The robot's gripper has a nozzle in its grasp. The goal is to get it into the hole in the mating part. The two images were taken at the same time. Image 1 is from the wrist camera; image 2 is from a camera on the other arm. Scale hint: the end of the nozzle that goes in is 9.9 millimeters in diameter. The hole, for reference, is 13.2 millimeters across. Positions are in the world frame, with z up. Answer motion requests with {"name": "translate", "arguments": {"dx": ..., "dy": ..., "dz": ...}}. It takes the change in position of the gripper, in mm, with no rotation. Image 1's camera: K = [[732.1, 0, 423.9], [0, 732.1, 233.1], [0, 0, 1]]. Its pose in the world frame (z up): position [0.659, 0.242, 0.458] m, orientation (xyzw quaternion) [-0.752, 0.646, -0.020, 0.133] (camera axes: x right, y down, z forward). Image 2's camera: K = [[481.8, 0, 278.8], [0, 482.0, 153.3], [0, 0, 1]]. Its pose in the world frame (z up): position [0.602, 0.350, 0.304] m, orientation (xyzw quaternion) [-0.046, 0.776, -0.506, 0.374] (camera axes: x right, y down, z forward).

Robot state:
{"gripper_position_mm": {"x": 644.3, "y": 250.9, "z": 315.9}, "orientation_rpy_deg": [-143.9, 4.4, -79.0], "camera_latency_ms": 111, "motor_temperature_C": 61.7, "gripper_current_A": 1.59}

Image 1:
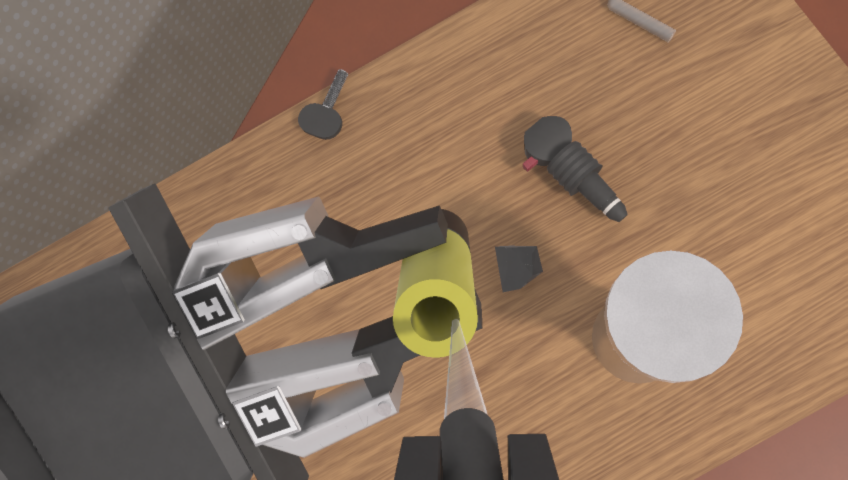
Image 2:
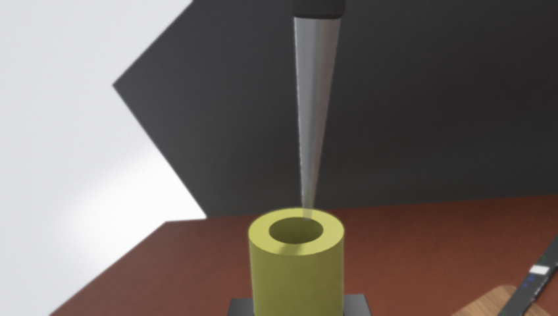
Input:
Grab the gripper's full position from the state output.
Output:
{"x": 644.3, "y": 250.9, "z": 315.9}
